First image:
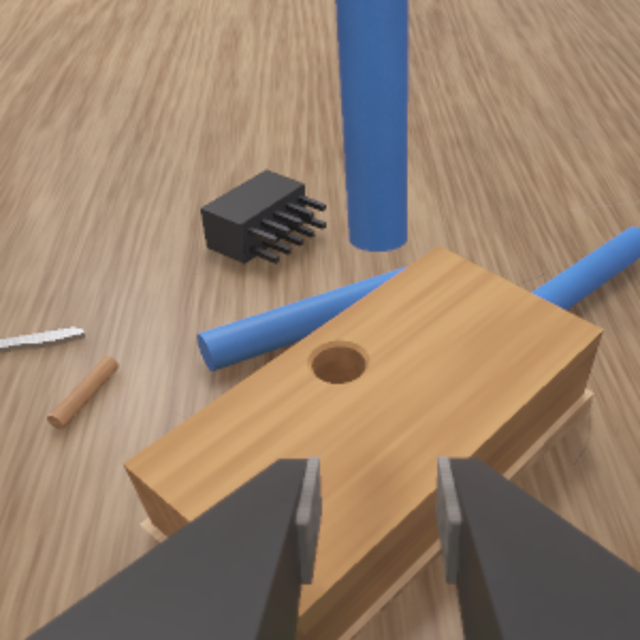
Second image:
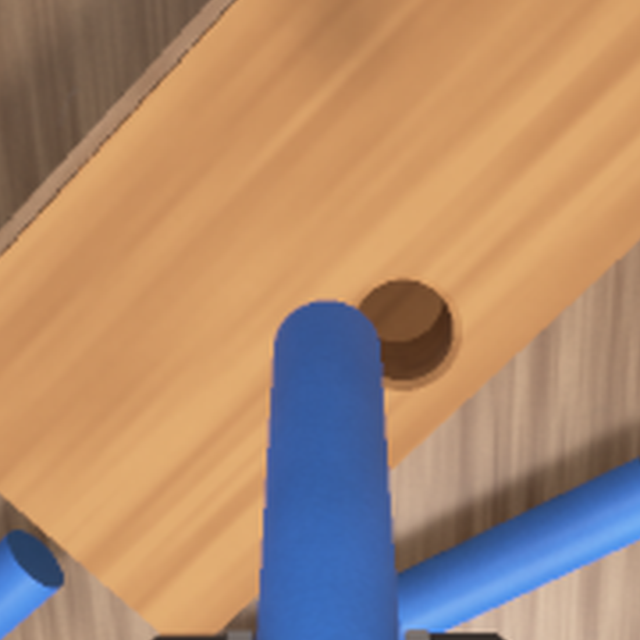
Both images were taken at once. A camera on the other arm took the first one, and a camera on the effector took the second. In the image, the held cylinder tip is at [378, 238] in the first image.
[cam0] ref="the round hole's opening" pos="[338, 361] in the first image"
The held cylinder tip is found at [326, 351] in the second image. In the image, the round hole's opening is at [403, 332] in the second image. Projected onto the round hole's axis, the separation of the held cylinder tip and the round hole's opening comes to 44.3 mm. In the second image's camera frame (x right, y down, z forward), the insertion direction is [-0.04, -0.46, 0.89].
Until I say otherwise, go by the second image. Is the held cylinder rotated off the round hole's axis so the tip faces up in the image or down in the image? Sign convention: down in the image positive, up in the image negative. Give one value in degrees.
-9
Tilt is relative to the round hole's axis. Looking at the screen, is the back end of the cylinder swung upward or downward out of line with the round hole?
downward
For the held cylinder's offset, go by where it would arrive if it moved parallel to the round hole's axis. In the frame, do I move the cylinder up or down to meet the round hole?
down
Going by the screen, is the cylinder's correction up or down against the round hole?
The correction is down on the screen.
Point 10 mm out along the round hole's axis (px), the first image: [336, 333]
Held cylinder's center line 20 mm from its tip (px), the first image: [375, 143]
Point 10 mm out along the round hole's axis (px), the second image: [406, 350]
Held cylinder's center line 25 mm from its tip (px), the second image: [327, 445]
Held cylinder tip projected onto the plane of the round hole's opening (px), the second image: [326, 271]
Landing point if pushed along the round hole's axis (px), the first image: [380, 382]
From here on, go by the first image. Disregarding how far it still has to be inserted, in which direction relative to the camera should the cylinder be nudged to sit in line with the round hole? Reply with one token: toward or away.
away
